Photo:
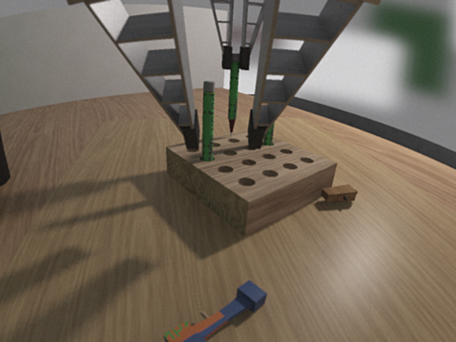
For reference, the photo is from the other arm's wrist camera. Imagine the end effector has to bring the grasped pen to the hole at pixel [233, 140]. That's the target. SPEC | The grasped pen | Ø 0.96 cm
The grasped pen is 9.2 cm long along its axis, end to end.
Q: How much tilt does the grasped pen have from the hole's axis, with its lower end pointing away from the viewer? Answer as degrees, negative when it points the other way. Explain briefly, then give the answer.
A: If it were straight, the grasped pen would be seen about 72° from end-on
It's seen about 72° from end-on
Its top leans 72 - 72 = 0°
Answer: 0
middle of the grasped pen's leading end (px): (231, 136)
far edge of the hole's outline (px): (233, 138)
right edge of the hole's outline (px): (239, 141)
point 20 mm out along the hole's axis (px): (234, 122)
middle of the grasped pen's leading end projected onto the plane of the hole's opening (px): (231, 137)
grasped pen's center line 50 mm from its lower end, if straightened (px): (233, 92)
